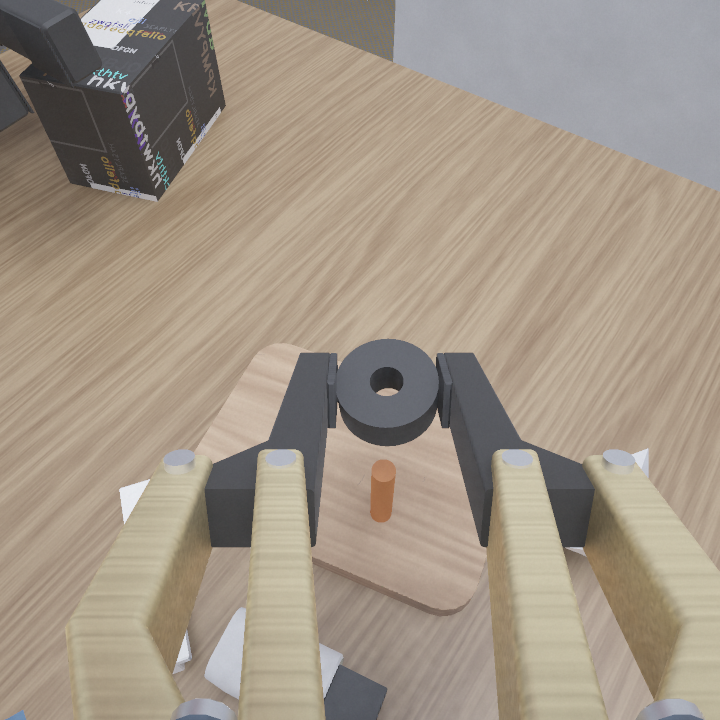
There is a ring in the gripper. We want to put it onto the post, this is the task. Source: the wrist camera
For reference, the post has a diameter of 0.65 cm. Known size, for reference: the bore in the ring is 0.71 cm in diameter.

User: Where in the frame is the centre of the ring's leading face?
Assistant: [388, 402]

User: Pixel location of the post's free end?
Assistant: [383, 470]

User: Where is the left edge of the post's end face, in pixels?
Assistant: [371, 469]

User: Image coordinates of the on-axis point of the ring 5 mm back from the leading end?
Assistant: [387, 390]

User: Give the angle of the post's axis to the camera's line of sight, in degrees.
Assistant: 25

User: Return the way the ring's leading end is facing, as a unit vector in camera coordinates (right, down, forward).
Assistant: [0.07, 0.55, 0.84]

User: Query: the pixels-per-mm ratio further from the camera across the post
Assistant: 3.5

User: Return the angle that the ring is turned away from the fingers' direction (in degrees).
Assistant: 57

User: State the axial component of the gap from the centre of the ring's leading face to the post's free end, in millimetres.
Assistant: 33

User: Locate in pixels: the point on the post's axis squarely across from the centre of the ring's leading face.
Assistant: [388, 405]

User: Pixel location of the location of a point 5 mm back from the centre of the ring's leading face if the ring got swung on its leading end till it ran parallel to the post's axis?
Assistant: [388, 390]

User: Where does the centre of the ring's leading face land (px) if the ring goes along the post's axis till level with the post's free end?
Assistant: [383, 467]

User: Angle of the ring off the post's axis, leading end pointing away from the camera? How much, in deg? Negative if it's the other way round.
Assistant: +2

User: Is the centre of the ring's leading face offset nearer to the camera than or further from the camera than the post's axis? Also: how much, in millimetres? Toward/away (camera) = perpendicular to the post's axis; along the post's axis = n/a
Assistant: 1 mm further

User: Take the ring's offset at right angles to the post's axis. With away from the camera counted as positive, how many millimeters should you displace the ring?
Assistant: -1 mm

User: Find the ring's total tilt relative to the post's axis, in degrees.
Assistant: 4
